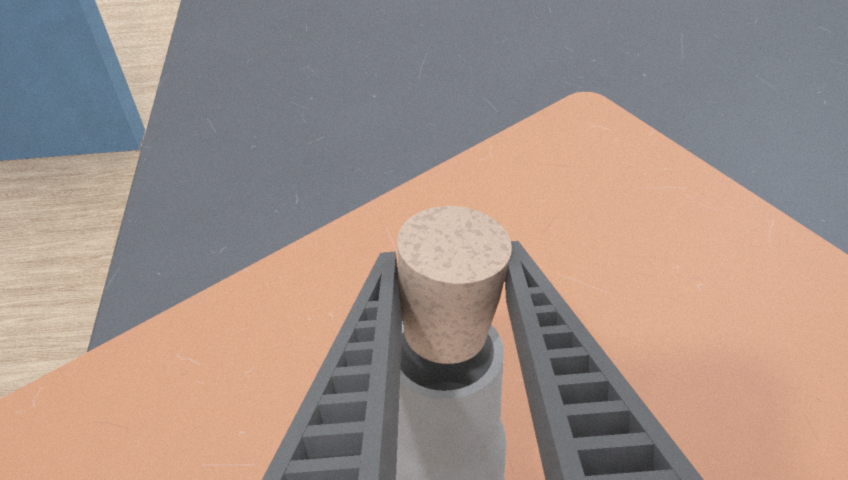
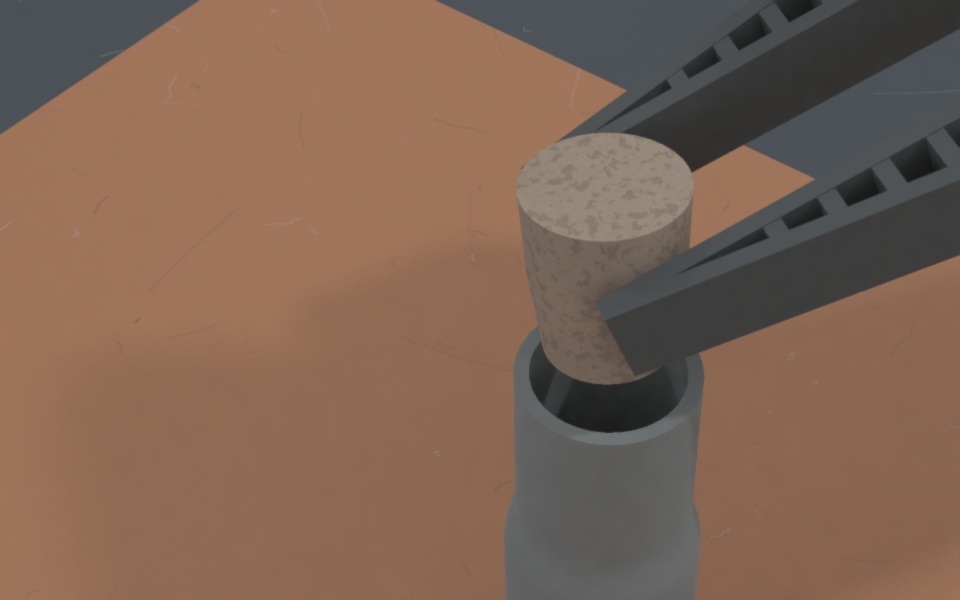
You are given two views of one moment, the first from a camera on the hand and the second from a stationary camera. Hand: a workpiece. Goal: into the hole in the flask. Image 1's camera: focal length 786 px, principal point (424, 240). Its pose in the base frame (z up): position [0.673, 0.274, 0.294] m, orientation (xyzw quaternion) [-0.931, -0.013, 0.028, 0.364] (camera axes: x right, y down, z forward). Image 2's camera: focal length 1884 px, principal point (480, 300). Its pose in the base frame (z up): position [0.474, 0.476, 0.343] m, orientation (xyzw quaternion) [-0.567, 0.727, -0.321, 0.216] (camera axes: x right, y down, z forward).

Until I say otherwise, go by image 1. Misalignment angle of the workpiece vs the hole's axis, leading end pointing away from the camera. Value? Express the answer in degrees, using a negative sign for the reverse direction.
-1
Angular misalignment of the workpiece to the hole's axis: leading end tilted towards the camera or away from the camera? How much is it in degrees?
towards, 1°
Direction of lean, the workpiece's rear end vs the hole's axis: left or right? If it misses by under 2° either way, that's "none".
right
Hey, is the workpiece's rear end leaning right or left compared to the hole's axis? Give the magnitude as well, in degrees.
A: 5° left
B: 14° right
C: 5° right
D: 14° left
C
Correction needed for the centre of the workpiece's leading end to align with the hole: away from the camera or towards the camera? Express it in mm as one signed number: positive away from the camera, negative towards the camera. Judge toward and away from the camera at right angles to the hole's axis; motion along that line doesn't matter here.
-0.1
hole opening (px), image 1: (444, 350)
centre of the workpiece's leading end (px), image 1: (445, 331)
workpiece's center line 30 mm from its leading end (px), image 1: (454, 244)
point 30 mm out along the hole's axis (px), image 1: (442, 268)
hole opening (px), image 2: (608, 371)
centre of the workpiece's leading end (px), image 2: (608, 338)
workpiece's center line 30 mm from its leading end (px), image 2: (604, 187)
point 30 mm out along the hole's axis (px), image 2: (613, 236)
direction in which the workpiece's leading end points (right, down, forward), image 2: [0.06, 0.75, 0.66]
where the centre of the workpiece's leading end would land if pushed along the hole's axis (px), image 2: (607, 370)
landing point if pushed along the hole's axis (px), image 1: (446, 350)
